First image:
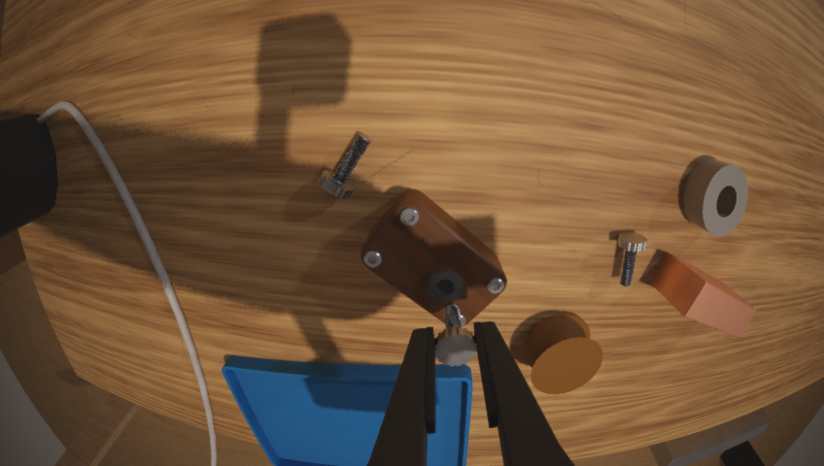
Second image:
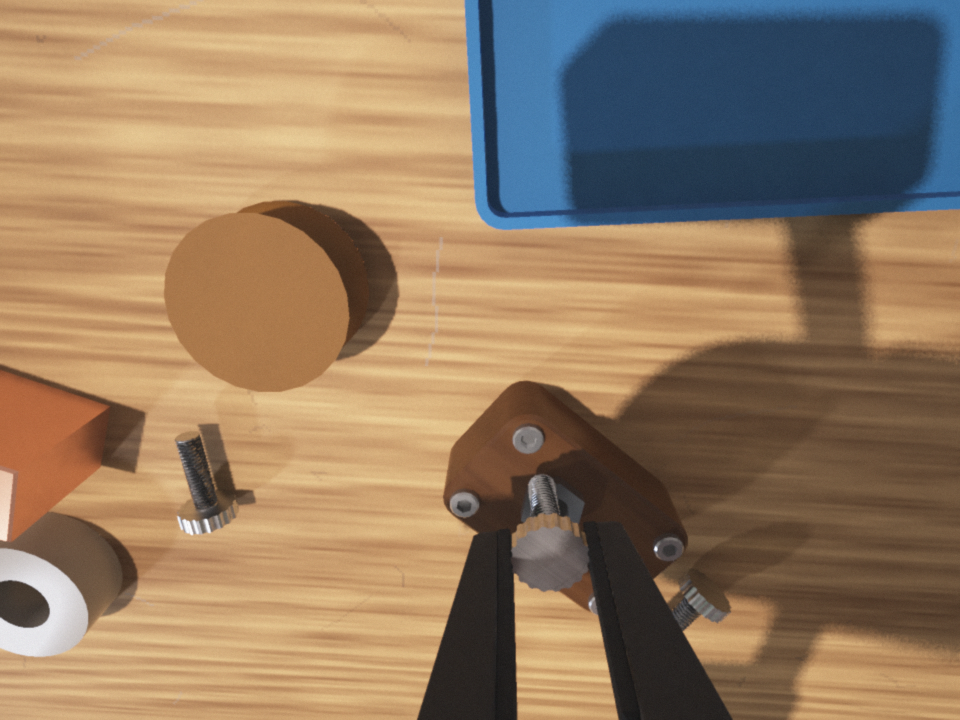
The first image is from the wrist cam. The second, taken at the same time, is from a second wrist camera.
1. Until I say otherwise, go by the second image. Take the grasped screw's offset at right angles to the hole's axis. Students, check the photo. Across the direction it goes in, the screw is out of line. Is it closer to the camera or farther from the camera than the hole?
Closer
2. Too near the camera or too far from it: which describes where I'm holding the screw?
Too near the camera.
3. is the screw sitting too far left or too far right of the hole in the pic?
too far left
